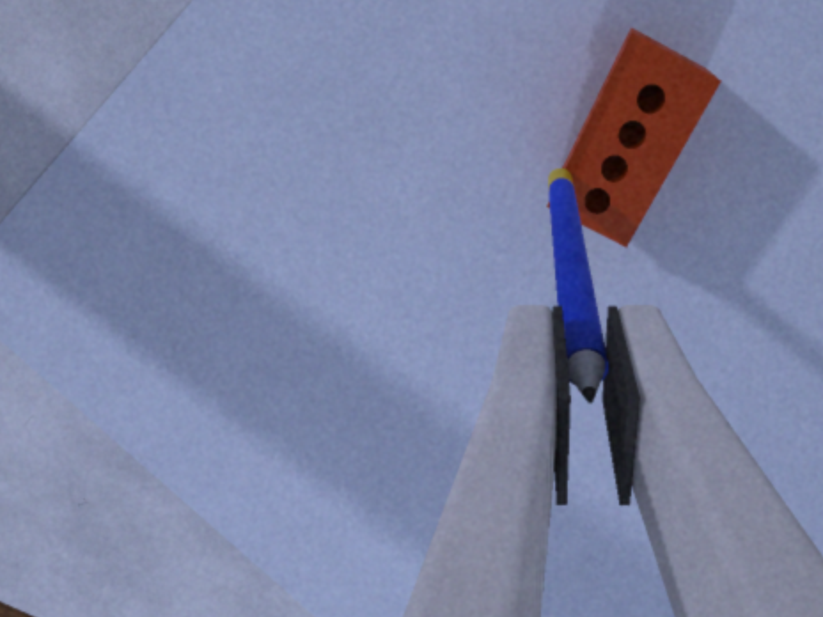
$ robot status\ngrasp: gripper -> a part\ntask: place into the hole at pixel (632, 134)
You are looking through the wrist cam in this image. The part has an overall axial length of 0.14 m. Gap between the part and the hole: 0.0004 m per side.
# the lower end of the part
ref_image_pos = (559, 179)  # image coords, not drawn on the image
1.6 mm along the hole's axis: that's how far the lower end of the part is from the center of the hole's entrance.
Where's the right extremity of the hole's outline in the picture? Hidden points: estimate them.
(646, 135)

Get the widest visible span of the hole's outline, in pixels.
29 px

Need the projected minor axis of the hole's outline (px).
27 px

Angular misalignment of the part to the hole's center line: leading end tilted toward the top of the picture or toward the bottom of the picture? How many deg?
up, 2°

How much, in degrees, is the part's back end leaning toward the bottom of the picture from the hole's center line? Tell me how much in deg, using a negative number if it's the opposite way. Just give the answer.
2

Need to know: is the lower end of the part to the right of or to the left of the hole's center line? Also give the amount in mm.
left, 23.1 mm

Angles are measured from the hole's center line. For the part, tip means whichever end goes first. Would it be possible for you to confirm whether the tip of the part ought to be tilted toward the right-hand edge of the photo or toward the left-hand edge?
It ought to be tilted toward the right-hand edge.

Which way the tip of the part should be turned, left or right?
It should be turned to the right.

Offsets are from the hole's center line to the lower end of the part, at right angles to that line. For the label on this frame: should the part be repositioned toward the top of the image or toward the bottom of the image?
Top

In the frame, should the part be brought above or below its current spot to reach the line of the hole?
Above
